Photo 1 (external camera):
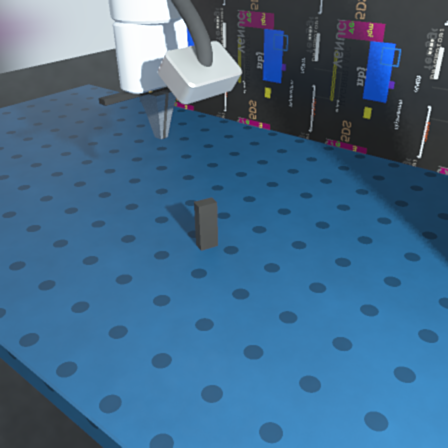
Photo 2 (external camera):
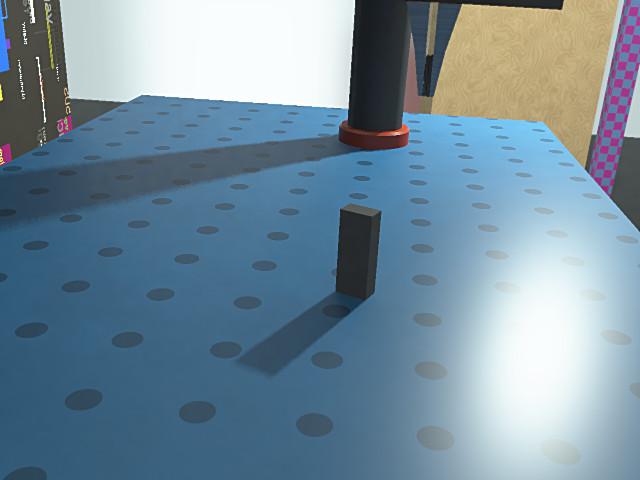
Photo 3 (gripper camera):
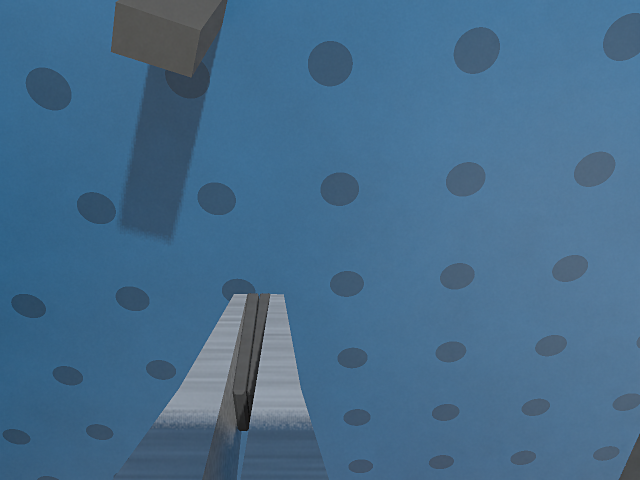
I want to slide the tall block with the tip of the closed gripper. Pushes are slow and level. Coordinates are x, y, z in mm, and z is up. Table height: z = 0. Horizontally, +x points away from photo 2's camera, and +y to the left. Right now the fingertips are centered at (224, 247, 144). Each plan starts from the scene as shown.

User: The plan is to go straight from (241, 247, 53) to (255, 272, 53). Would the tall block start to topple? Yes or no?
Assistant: Yes

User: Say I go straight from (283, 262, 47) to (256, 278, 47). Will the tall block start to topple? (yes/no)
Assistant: yes

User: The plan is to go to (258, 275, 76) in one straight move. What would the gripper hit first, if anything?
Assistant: Nothing
